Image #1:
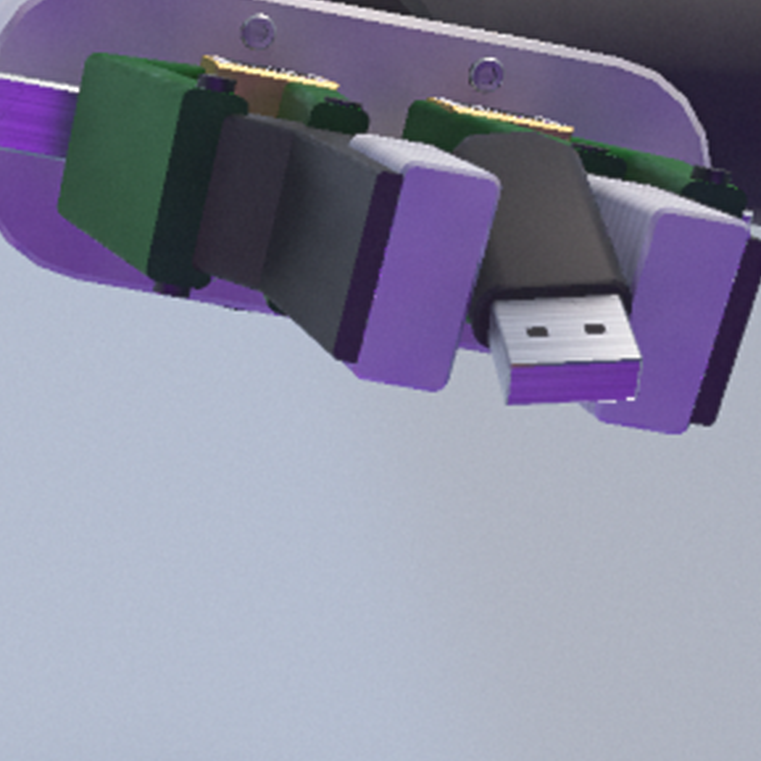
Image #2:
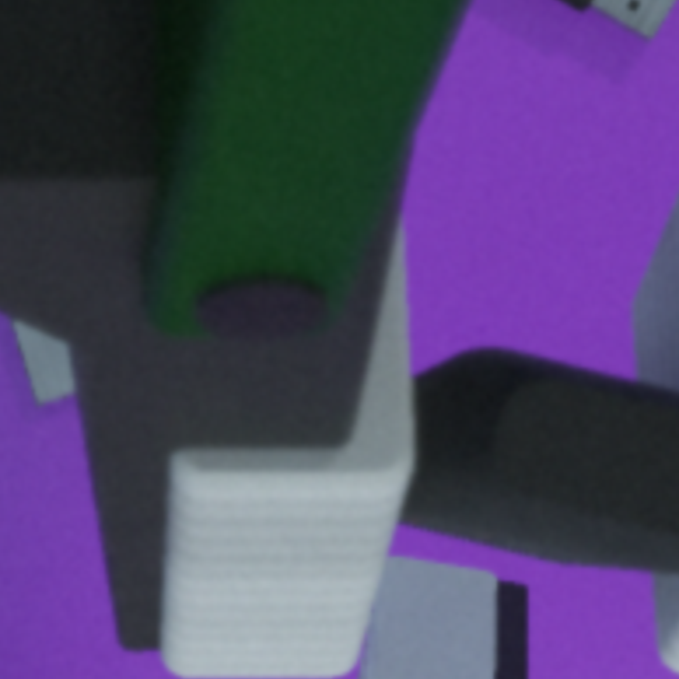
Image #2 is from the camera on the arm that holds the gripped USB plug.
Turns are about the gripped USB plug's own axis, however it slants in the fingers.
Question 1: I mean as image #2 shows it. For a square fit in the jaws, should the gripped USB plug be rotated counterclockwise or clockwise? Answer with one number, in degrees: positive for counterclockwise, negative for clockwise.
15
